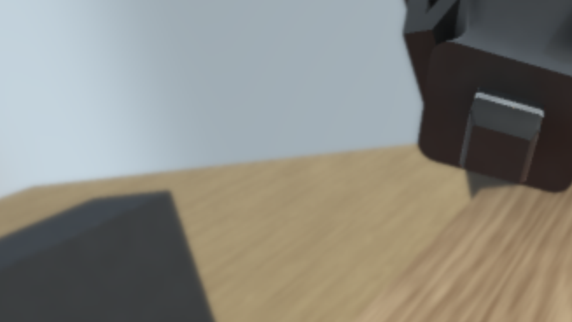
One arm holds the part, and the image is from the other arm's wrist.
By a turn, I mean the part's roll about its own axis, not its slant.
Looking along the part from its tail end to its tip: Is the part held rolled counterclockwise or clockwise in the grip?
Counterclockwise
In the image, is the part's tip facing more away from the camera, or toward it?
Toward
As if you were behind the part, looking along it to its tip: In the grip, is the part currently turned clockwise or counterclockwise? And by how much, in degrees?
Counterclockwise, 26.3°
